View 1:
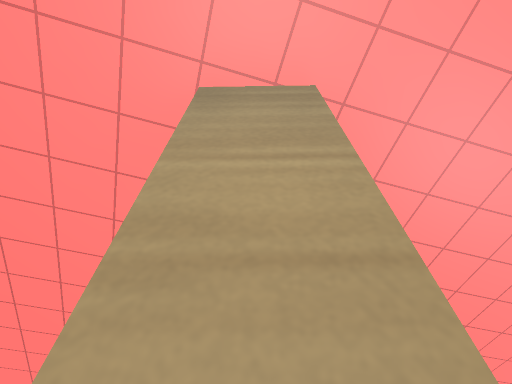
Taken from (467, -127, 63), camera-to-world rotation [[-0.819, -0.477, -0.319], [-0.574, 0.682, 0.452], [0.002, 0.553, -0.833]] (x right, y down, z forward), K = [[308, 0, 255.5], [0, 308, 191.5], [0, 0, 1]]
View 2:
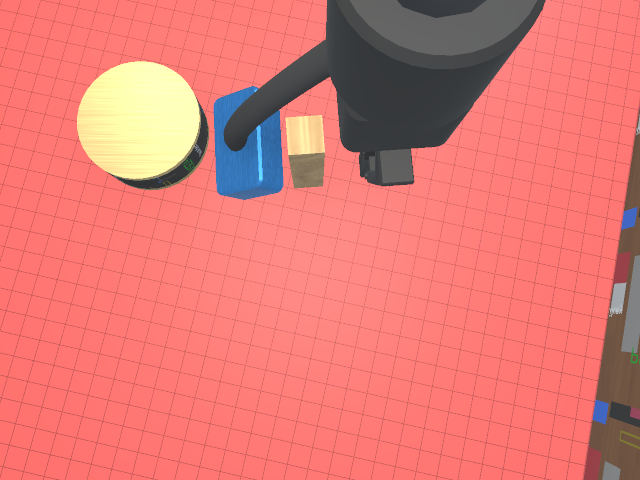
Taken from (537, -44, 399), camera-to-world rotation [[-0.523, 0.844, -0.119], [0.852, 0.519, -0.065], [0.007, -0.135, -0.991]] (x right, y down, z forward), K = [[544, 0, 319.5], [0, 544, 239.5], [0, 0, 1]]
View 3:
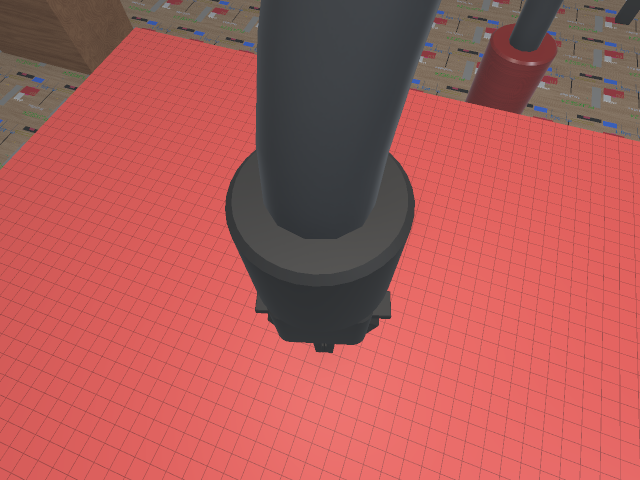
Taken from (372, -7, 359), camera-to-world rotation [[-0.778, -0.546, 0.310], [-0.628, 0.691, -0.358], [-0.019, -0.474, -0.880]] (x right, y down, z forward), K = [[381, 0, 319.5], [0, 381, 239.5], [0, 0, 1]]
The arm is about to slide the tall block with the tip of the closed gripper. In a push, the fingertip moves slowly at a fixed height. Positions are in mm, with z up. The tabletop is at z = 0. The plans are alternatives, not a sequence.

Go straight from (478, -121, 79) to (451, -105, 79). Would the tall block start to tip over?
Yes

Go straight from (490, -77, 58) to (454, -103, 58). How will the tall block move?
It starts to tip over.
